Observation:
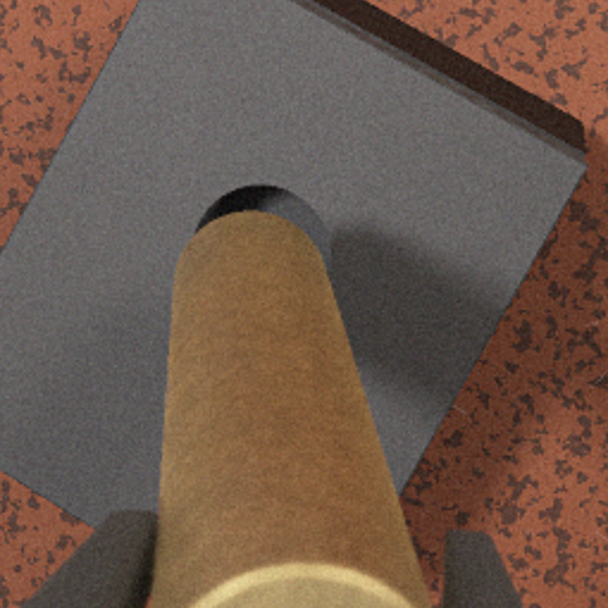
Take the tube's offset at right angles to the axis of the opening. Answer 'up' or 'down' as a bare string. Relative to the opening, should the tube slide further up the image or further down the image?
down
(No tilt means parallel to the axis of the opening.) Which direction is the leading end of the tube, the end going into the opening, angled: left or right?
left
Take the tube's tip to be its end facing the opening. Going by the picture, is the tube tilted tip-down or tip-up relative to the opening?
tip-up
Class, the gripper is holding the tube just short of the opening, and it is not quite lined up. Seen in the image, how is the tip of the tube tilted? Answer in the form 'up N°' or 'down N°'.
up 5°
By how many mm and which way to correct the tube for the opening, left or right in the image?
2.7 mm left
